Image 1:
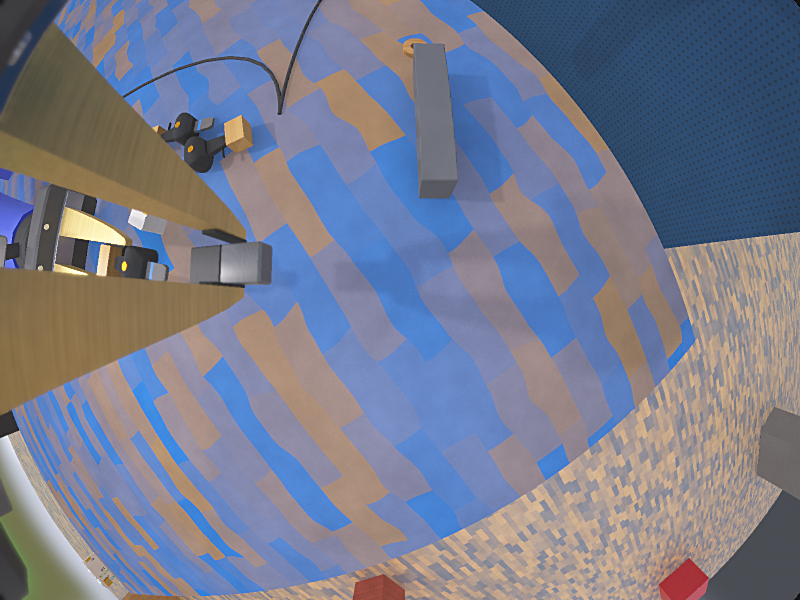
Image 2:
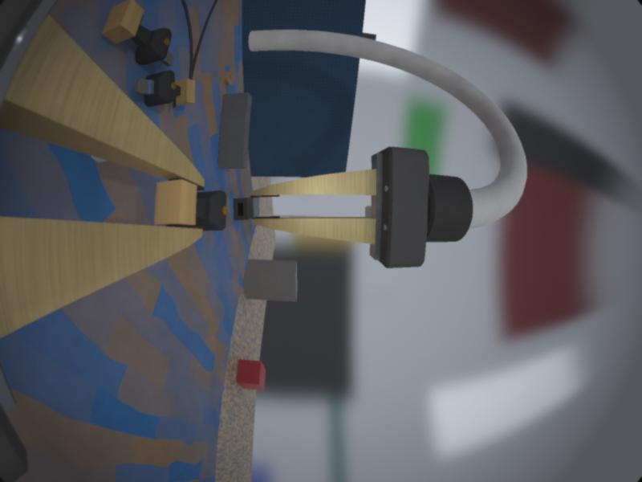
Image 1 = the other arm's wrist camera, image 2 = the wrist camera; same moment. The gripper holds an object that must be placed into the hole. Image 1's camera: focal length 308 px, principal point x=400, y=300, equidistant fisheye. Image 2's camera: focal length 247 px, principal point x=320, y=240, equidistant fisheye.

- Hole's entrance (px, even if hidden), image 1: x=198, y=267
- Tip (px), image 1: x=166, y=274
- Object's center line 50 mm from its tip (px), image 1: x=122, y=264
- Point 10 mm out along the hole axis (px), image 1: x=184, y=268
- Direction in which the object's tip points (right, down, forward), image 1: [0.98, 0.17, -0.09]
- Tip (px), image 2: x=225, y=214
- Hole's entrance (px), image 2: x=240, y=209
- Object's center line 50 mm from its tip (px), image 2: x=190, y=207
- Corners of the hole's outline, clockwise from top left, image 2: x=237, y=202, x=242, y=202, x=243, y=215, x=237, y=215
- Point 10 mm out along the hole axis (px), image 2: x=236, y=210
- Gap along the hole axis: 26.7 mm
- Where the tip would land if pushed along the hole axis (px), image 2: x=237, y=211
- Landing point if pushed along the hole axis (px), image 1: x=200, y=271
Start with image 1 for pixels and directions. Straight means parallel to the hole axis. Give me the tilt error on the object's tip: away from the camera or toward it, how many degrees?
Toward the camera, 2°
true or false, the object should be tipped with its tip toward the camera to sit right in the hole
false
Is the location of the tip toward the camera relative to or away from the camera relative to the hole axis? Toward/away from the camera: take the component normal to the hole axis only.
Away
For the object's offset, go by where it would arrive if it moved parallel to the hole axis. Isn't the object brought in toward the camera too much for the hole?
No
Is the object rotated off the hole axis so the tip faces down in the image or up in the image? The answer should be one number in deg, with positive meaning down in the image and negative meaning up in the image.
10
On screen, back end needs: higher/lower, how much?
Lower, 10°
